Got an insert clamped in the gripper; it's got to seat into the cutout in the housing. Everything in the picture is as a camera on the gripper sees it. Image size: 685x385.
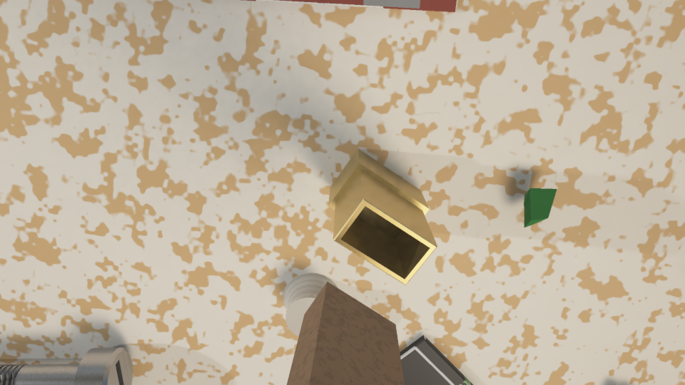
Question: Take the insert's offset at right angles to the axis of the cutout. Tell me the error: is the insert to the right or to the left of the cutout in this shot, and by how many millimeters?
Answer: To the left, 13.9 millimeters

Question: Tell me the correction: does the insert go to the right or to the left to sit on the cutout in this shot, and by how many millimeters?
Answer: To the right, 13.9 millimeters

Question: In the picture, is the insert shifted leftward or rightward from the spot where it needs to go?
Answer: It's shifted leftward.

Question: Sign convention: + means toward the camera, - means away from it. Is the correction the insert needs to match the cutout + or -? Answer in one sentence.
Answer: The correction is +.

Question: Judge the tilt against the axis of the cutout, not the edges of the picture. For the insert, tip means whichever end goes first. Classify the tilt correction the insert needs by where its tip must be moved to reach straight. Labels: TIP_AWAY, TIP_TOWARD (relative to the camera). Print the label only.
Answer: TIP_TOWARD

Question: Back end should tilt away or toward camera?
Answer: away
